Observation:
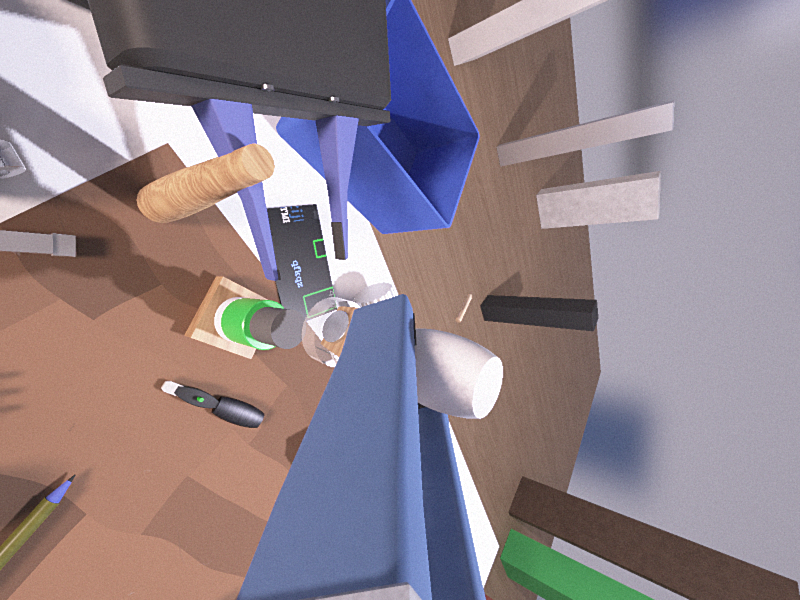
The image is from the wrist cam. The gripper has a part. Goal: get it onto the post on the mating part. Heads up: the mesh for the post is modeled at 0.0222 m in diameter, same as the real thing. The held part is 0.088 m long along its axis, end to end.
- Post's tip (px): (289, 329)
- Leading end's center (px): (329, 329)
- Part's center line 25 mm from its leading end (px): (363, 341)
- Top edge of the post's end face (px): (293, 309)
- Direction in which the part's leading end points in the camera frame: [-0.75, -0.17, 0.64]
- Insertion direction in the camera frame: [-0.76, -0.05, 0.64]
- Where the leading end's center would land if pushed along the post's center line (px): (295, 323)
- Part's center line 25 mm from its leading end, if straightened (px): (363, 334)

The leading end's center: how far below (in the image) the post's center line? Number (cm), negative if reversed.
-0.4

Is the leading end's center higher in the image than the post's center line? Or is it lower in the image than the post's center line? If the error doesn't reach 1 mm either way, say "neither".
Higher

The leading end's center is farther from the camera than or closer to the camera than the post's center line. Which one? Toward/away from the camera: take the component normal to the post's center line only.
Farther

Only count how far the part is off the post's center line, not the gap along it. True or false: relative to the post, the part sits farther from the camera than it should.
True

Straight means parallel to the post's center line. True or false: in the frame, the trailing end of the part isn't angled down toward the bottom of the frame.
False
